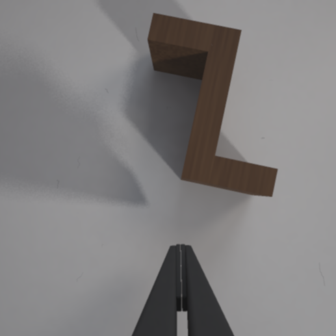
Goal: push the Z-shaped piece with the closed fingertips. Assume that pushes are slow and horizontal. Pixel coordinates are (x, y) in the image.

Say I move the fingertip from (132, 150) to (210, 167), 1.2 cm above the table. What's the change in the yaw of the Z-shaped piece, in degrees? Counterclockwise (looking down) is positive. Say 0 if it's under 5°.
25

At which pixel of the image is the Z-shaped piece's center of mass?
(207, 113)

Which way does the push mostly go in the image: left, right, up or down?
right
